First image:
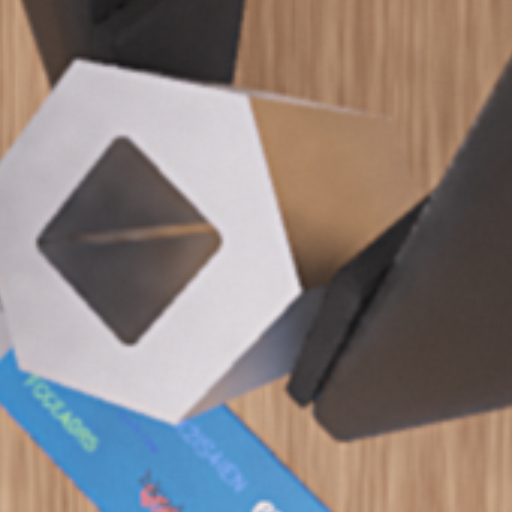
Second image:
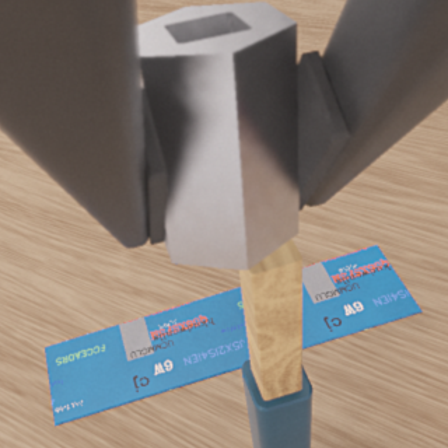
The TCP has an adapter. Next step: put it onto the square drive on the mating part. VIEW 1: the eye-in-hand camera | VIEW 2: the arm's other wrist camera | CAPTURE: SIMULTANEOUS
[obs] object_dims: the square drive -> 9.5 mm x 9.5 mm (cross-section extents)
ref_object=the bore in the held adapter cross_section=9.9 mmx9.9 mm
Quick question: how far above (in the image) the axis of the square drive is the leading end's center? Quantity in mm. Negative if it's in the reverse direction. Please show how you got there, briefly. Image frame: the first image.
Leading end at [301, 222], square drive at [246, 190]
Gap along the axis ≈ 10.4 mm
Pushed straight on, it lands at [314, 230]
Its miss has a component of 41.1 px down in the image
Scale that way ≈ 10.34 px/mm
Offset = 41.1 / 10.34 = 4.0 mm
Answer: -4.0

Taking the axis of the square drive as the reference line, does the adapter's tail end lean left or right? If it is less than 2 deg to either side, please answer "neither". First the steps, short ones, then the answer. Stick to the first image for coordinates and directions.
Leading end at [301, 222]
30 mm back along its center line: [146, 239]
If it were straight, that would be at [243, 190]
The difference has a component of 99.7 px left
At about 15.36 px/mm, that's 99.7 / 15.36 = 6.5 mm
Its tail end leans asin(6.5 / 30) = 13° that way, so its leading end points right
Answer: Left

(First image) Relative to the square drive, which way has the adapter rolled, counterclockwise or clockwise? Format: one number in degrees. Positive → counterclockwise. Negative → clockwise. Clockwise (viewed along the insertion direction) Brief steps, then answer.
Across its leading end, its midline runs from [222, 143] to [384, 306]
Matched to the square drive, that would run from [222, 144] to [385, 305]
So it's rolled about 0°
Answer: 0

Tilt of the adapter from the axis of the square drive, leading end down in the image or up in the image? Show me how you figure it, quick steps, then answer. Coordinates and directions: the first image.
Leading end at [301, 222]
30 mm back along its center line: [146, 239]
If it were straight, that would be at [243, 190]
The difference has a component of 46.0 px down in the image
At about 15.72 px/mm, that's 46.0 / 15.72 = 2.9 mm
Its tail end leans asin(2.9 / 30) = 6° that way, so its leading end points up in the image
Answer: Up
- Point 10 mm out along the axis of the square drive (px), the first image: [227, 180]
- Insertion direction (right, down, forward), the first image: [0.28, -0.03, 0.96]
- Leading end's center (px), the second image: [225, 229]
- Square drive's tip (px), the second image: [267, 248]
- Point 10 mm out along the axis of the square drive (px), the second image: [265, 210]
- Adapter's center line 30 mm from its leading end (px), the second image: [208, 48]
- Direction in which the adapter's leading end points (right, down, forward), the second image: [0.15, 0.81, 0.57]
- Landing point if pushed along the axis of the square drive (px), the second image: [230, 268]

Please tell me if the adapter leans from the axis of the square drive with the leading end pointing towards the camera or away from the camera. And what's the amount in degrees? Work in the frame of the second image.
Towards, 14 deg
